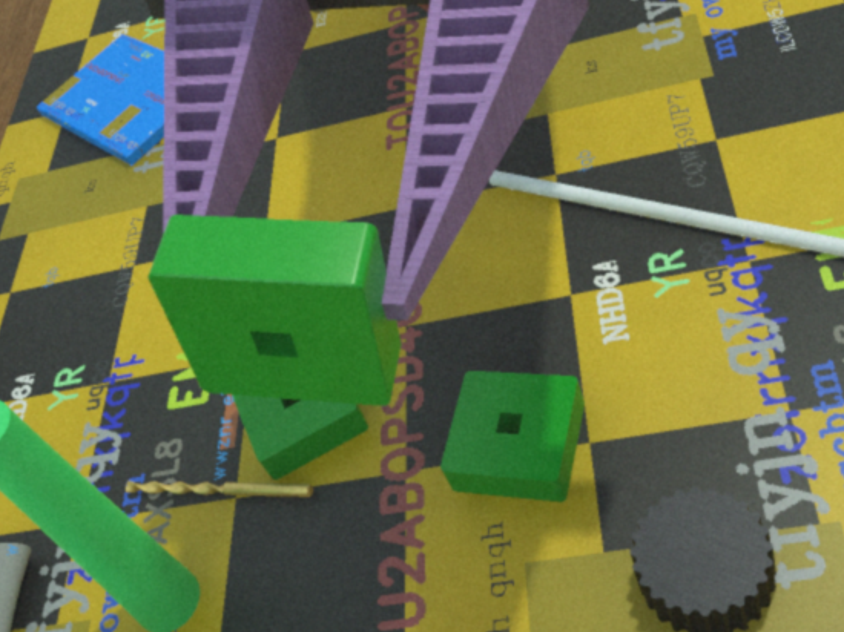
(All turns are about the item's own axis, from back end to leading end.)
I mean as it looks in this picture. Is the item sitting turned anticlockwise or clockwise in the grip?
Clockwise

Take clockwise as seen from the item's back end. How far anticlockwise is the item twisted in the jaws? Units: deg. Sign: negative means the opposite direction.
4
